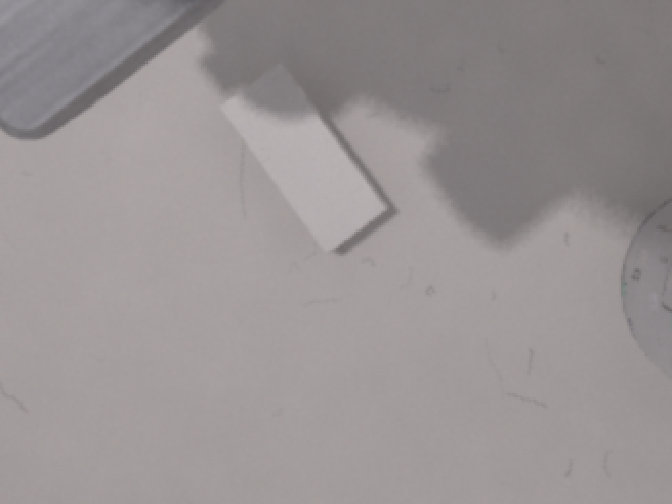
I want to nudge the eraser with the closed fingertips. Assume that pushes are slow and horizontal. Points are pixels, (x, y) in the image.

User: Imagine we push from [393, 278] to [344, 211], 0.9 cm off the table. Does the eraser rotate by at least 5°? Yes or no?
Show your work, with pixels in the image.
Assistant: In the image, it goes mostly up.
The center of mass is at [305, 158].
The push's line passes through the center of mass.
Pushing up, through the center of mass, slides it with almost no turn.
Answer: No
